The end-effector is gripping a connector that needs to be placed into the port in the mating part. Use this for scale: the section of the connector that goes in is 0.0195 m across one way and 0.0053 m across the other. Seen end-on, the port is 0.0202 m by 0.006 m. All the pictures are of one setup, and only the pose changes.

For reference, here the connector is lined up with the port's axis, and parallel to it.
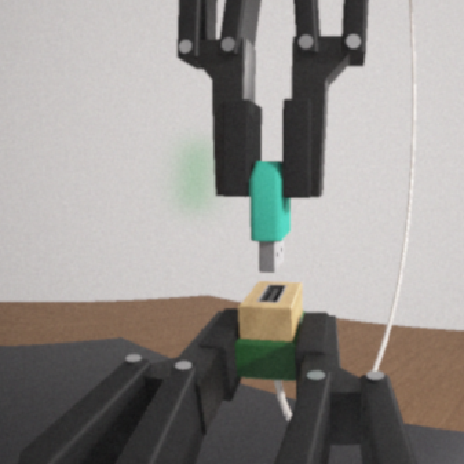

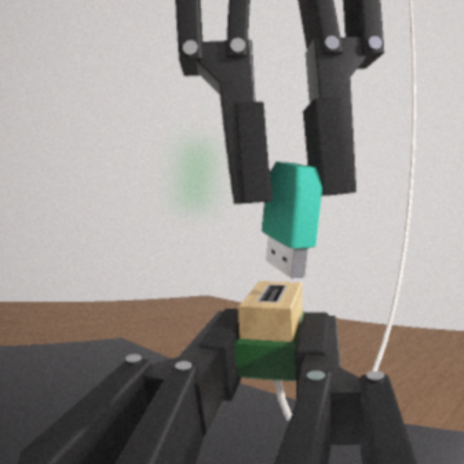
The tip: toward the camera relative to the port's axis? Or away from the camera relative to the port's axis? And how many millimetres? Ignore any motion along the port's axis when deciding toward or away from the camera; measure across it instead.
toward, 2.0 mm
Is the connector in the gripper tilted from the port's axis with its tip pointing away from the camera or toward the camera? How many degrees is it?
away, 4 deg
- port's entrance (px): (273, 292)
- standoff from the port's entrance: 9.2 mm

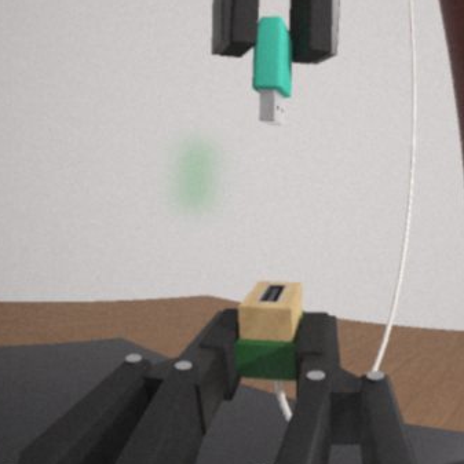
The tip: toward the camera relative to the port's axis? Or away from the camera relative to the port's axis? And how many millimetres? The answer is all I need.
away, 2.6 mm
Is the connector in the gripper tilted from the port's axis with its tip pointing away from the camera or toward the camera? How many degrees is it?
0 deg
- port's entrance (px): (273, 292)
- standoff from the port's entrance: 58.9 mm

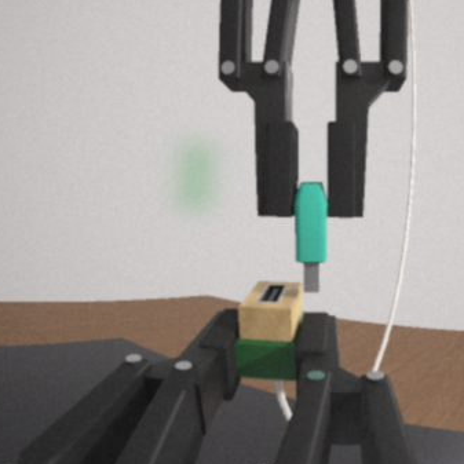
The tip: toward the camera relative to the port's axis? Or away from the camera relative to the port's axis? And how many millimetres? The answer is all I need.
away, 1.4 mm
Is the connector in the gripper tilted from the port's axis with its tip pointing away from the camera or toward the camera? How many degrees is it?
0 deg
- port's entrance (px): (273, 292)
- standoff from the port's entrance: 2.6 mm
